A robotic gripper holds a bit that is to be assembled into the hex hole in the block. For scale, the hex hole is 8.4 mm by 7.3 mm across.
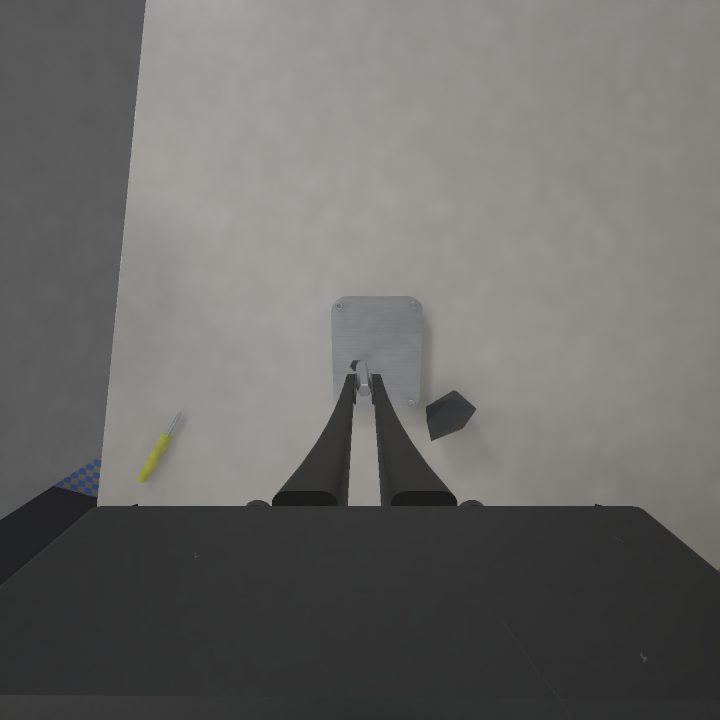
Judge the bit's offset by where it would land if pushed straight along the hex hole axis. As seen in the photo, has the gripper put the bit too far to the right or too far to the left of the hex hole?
It has put it too far to the right.
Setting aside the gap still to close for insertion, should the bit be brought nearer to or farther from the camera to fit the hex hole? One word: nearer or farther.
farther
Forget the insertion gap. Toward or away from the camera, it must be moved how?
Away from the camera
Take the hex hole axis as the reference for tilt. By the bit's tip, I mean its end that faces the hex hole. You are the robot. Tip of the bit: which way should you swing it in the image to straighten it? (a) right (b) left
a
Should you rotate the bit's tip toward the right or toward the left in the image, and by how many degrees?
Toward the right, 4°
